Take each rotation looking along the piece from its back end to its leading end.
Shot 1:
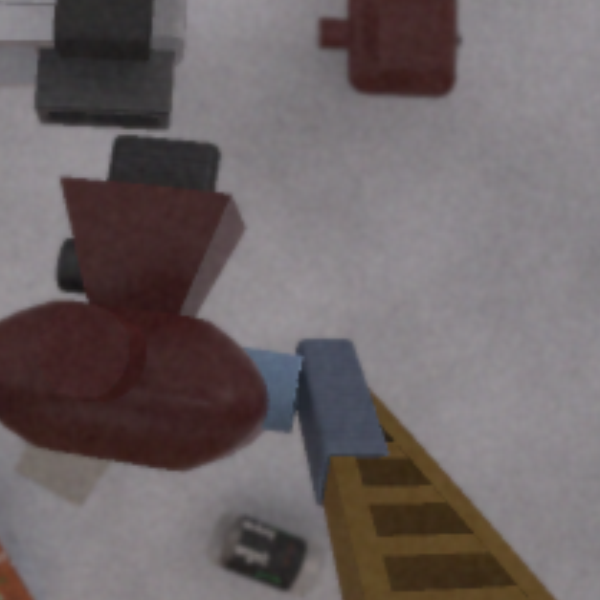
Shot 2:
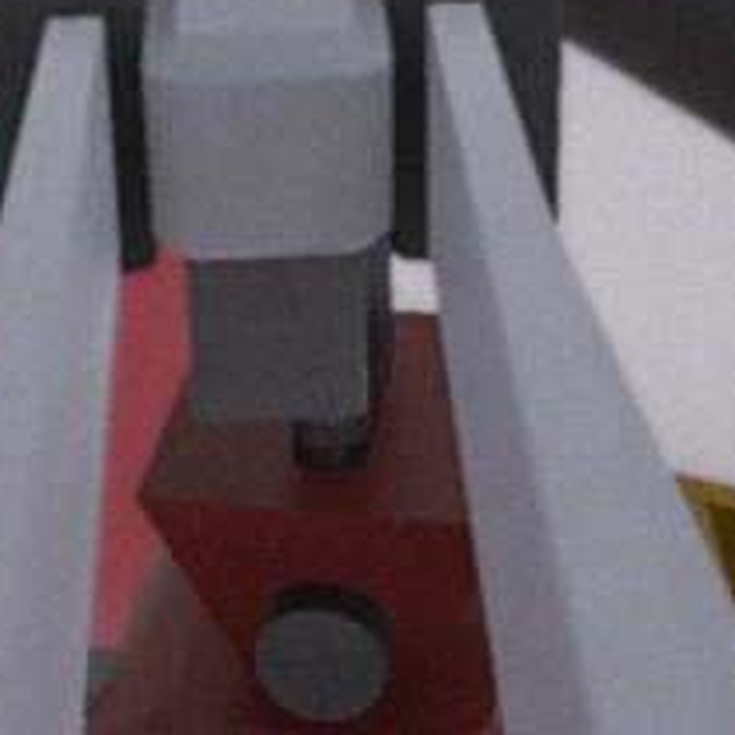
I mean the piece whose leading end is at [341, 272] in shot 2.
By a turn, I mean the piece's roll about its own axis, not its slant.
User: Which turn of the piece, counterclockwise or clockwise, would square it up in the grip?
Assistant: clockwise
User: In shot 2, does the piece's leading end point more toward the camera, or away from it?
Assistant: toward
